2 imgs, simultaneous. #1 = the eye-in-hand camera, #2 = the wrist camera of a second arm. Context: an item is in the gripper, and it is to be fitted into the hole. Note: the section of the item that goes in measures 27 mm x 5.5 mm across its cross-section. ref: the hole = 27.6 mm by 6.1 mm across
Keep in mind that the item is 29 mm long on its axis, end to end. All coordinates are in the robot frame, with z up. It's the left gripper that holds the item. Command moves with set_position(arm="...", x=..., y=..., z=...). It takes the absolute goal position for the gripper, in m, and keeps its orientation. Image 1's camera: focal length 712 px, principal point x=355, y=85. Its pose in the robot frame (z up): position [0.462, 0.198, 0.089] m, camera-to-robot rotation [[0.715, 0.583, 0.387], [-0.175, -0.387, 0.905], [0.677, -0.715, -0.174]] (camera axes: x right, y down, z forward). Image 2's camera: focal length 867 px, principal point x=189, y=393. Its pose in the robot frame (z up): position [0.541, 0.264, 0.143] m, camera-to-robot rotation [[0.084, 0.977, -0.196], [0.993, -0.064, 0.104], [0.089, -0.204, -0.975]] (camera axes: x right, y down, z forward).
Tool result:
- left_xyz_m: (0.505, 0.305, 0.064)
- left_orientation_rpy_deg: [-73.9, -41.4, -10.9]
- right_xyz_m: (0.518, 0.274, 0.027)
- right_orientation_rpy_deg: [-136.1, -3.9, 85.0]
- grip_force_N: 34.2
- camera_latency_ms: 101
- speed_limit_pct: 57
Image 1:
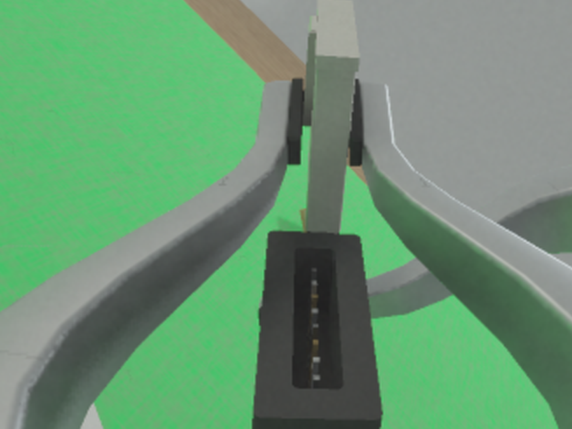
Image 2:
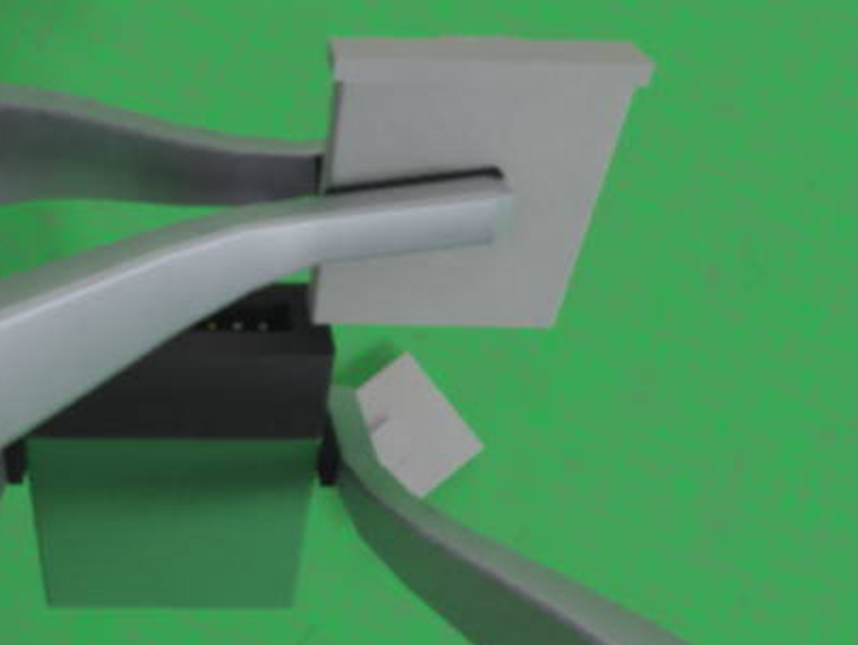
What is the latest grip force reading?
34.2 N
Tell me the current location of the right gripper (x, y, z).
(0.518, 0.274, 0.027)
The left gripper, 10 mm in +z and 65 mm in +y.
set_position(arm="left", x=0.505, y=0.370, z=0.074)
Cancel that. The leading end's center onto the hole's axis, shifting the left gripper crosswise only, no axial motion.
set_position(arm="left", x=0.501, y=0.276, z=0.061)
